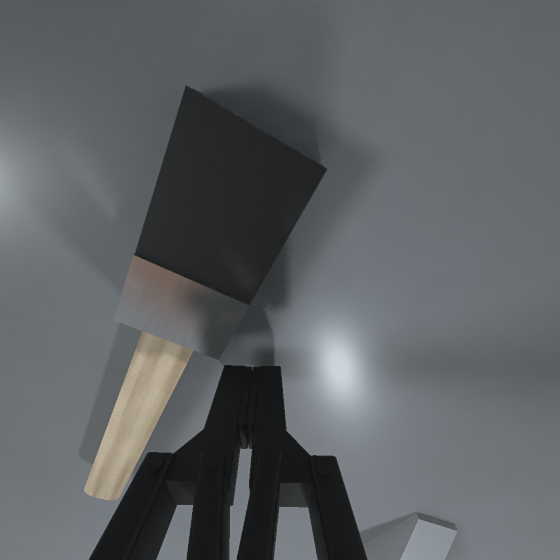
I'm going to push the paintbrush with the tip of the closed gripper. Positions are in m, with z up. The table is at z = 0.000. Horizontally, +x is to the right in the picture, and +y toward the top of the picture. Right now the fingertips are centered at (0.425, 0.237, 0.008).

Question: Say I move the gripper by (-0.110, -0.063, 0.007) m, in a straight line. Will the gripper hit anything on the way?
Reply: Yes.

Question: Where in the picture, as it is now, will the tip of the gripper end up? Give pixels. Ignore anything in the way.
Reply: (32, 480)

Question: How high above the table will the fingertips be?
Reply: 0.014 m
